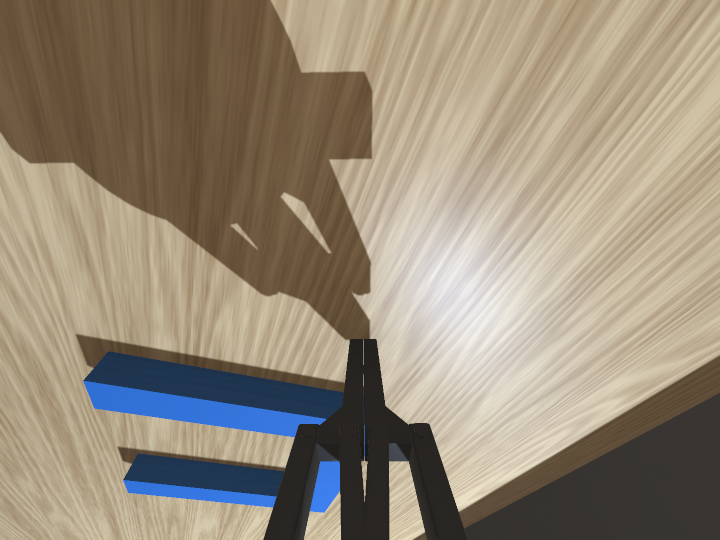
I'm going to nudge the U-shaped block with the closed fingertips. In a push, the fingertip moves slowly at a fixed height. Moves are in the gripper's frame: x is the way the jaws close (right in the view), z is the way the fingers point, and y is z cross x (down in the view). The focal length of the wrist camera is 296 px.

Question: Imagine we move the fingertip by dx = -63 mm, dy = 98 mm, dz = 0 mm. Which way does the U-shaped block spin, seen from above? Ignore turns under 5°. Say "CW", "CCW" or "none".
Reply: none

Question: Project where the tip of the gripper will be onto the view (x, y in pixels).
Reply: (272, 443)
